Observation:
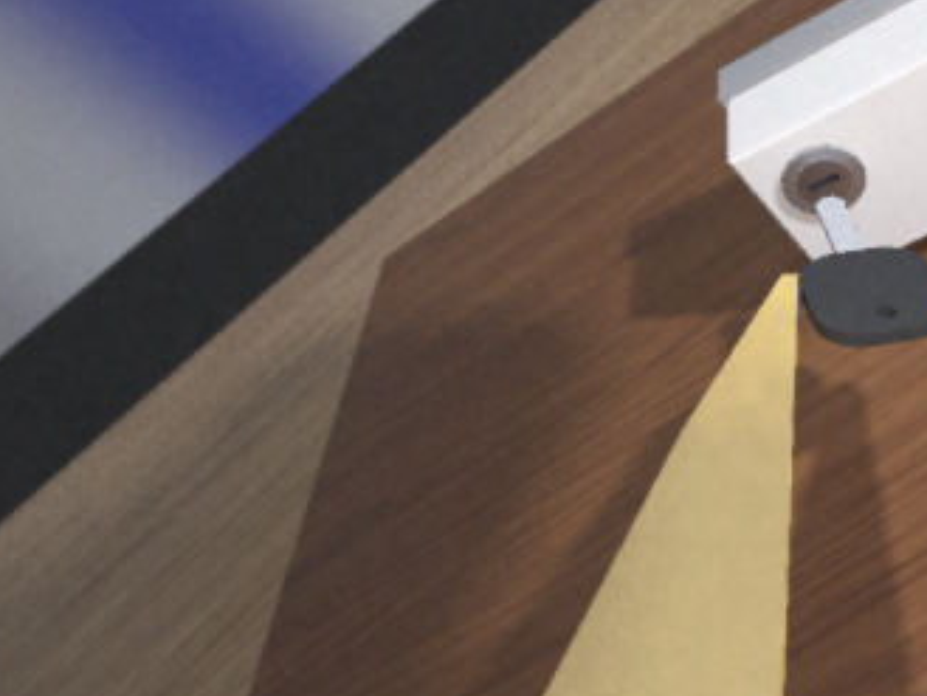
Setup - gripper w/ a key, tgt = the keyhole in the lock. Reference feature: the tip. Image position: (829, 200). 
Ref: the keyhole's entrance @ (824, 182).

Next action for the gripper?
Tilt the key's back end 10° left and 10° away from the camera, pivoting on its tip. Turn it 31° counterclockwise, as seen from its back end. Move the key 0.6 mm left. Then guide it straight in.
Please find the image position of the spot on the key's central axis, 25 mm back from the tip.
(856, 256)
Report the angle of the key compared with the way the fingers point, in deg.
16°
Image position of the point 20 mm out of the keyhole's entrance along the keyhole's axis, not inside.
(831, 238)
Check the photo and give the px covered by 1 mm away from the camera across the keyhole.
3.1
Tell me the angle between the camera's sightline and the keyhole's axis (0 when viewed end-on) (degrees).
39°
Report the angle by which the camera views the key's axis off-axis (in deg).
32°
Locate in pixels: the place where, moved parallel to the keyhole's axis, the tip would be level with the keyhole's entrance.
(826, 181)
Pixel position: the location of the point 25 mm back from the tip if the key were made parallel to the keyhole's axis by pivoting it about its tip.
(838, 275)
